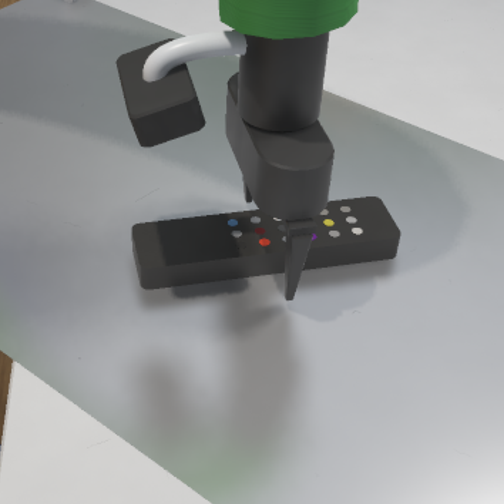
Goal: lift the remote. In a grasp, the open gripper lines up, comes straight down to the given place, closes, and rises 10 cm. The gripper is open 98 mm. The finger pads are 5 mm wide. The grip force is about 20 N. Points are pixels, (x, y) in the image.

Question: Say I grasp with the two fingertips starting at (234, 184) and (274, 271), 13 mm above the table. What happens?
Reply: It's held firmly, and lifts cleanly.
